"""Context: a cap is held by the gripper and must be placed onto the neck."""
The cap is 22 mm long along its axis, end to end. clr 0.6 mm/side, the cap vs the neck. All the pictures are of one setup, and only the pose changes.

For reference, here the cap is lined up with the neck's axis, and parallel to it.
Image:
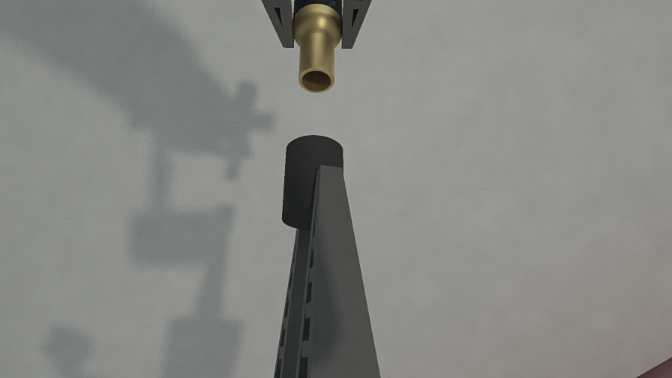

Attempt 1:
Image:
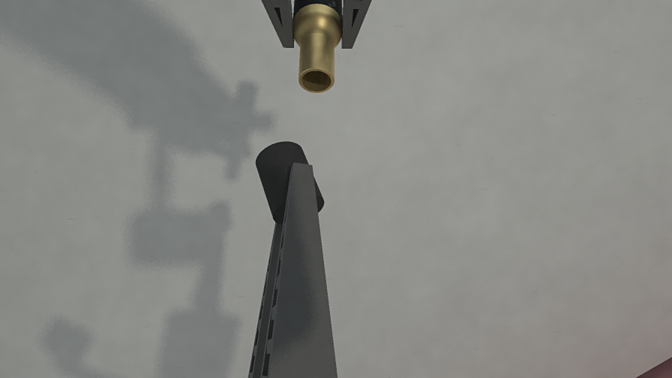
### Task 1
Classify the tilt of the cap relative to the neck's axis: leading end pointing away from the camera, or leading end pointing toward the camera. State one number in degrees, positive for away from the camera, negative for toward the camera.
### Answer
8.9

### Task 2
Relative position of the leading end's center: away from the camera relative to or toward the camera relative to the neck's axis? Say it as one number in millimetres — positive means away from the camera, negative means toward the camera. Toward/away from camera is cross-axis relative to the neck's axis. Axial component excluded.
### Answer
17.2

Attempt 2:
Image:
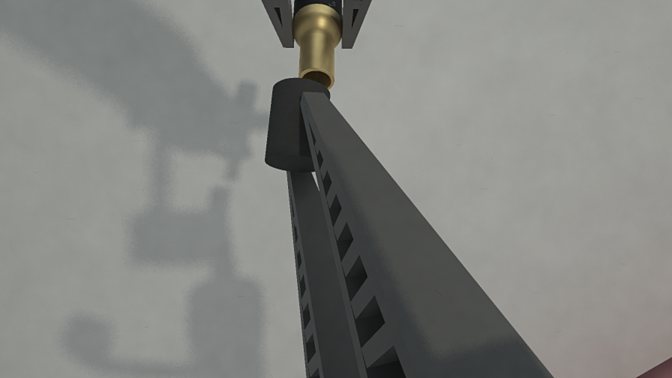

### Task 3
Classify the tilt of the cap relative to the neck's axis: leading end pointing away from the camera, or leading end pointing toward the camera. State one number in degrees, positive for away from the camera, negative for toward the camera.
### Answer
-12.9

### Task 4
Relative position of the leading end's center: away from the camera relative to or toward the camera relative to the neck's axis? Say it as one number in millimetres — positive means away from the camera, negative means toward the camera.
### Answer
-8.0

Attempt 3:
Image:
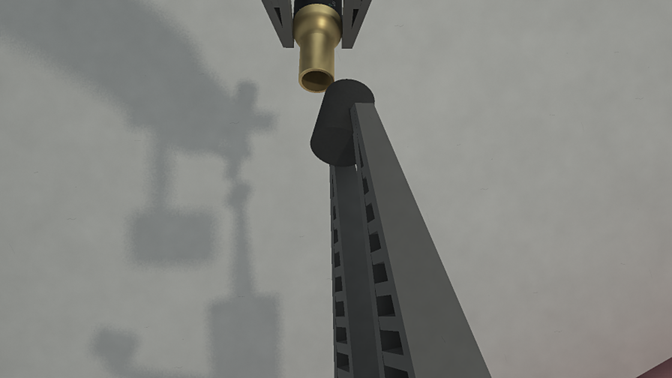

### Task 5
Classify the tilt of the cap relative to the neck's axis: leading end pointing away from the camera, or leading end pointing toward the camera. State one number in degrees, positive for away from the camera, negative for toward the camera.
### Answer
10.7

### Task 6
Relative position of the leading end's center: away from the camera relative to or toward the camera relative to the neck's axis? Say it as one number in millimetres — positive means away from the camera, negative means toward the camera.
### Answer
3.3

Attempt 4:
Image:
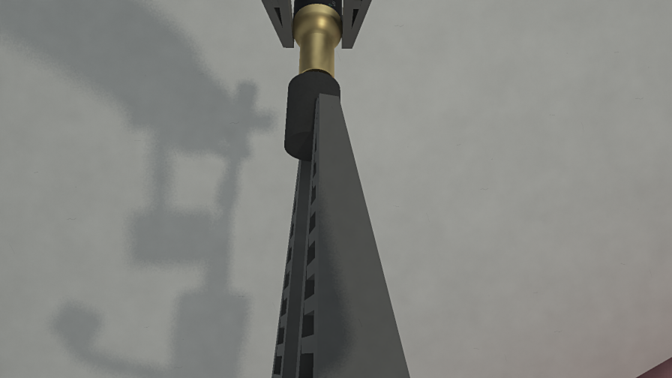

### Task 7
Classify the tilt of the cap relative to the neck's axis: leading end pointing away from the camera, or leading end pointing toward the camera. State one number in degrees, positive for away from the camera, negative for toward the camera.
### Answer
-0.1

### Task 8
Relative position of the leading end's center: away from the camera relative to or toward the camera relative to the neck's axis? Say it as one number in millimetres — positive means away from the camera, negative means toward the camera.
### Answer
-0.1

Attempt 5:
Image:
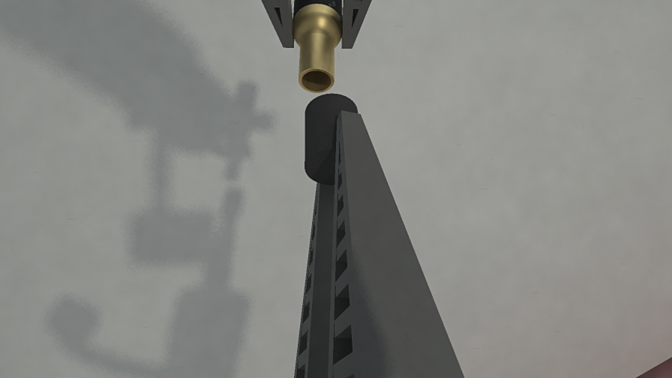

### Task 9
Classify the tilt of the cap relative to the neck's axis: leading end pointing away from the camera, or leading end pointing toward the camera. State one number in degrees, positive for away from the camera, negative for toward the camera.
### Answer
9.5

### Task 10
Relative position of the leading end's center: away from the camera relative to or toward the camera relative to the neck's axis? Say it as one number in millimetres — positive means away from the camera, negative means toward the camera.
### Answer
1.5

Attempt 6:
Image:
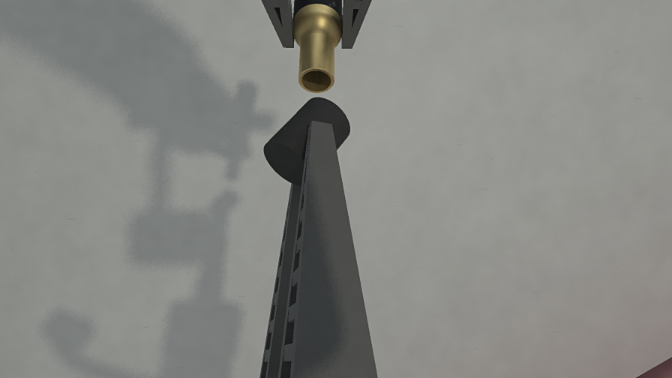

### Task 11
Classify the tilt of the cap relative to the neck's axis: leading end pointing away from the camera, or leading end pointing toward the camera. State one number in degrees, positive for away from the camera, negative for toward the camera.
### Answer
9.0

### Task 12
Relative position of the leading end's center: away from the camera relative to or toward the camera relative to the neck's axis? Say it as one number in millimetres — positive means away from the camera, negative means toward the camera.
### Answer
2.2

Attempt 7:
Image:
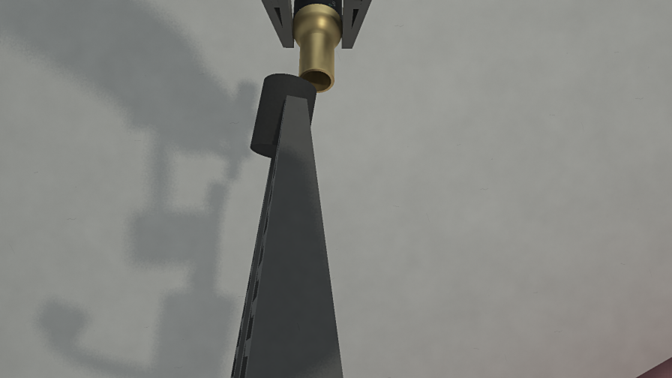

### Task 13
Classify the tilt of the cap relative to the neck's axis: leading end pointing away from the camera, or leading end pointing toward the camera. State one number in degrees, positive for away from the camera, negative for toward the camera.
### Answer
-15.8

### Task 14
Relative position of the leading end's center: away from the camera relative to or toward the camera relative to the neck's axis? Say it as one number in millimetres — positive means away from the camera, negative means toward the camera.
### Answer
-1.9
